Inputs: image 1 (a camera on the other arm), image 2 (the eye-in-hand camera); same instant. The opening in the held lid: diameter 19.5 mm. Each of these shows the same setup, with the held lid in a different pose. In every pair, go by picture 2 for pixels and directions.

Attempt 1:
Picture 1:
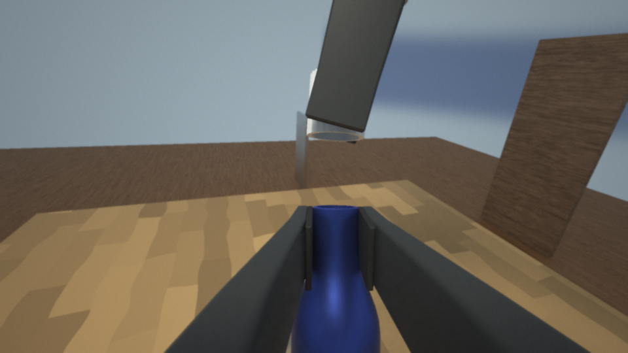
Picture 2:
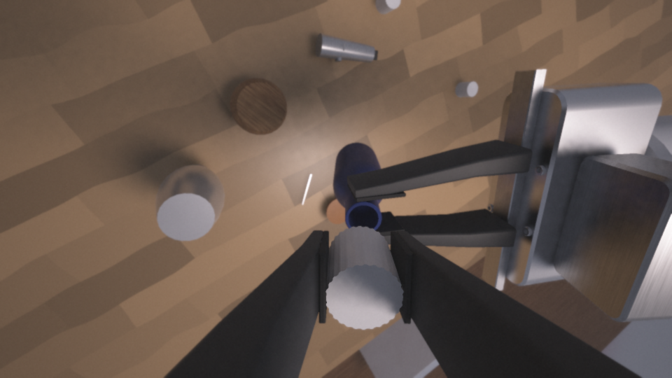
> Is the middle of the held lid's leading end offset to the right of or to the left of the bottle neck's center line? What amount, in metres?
left, 0.003 m

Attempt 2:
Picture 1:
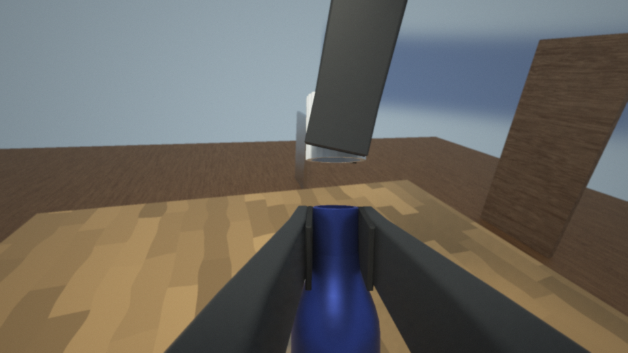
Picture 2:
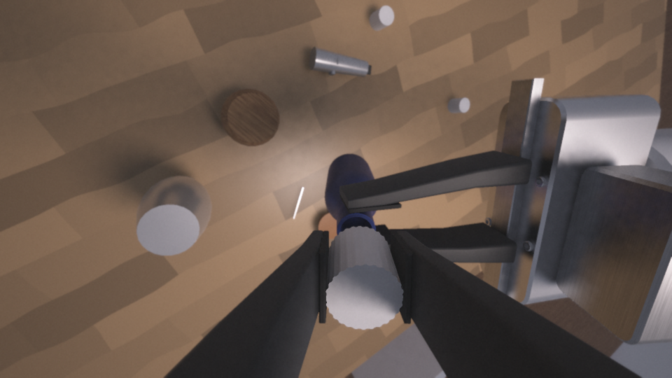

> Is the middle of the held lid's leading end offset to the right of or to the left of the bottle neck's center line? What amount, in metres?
0.000 m

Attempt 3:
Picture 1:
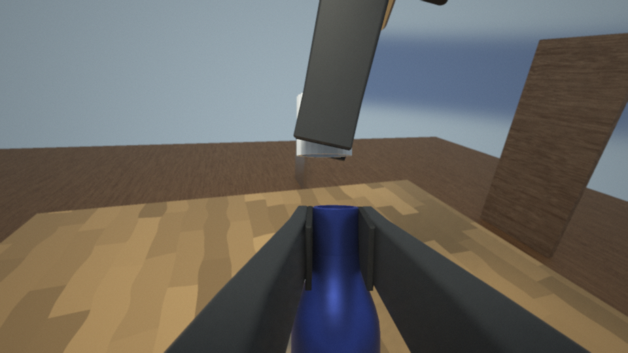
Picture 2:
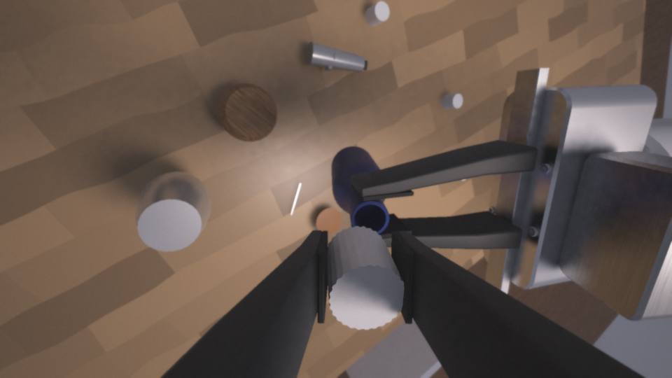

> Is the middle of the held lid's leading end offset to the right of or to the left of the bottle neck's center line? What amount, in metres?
left, 0.009 m

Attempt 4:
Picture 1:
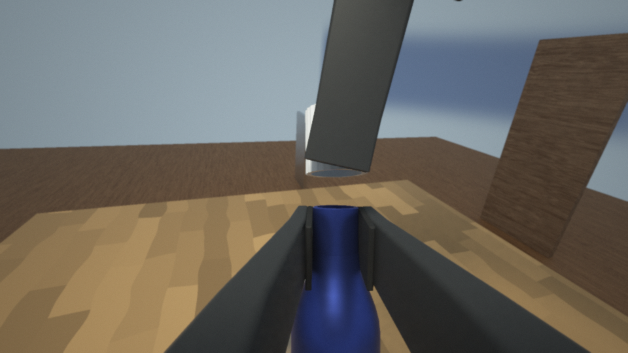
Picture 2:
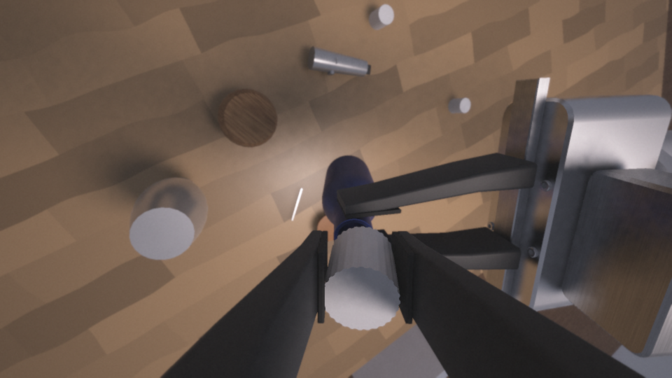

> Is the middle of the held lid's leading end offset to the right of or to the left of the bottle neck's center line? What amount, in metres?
right, 0.002 m

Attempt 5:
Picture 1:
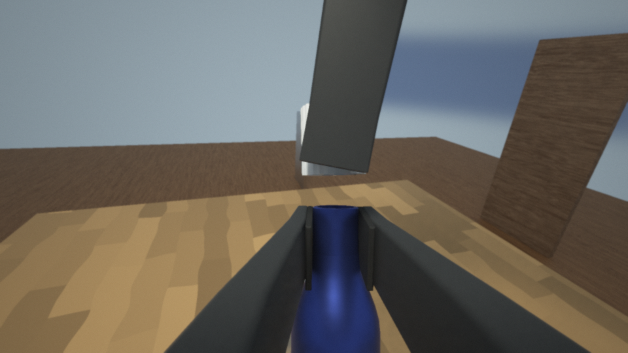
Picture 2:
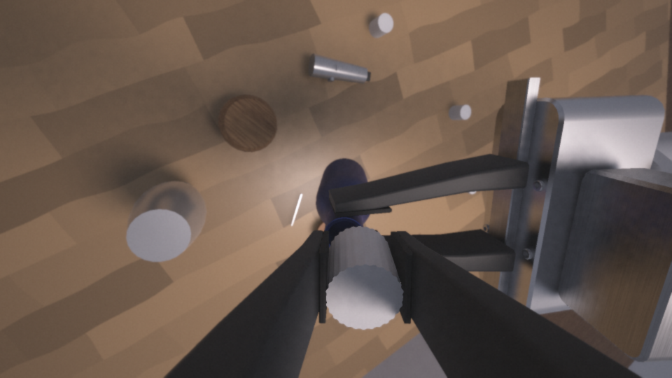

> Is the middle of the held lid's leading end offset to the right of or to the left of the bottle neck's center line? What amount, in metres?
right, 0.006 m
